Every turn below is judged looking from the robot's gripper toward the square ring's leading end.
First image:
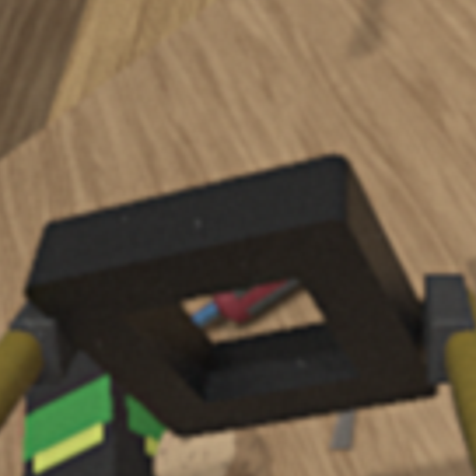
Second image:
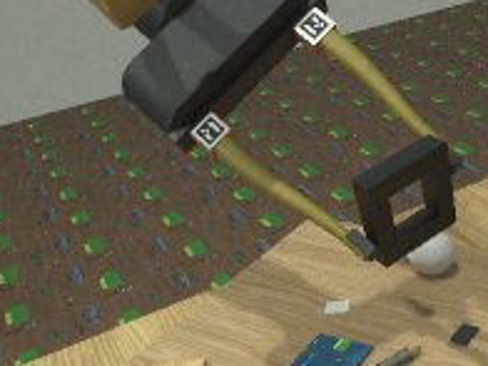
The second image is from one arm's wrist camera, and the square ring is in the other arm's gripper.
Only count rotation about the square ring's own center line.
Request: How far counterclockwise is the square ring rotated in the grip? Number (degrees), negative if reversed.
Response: 19
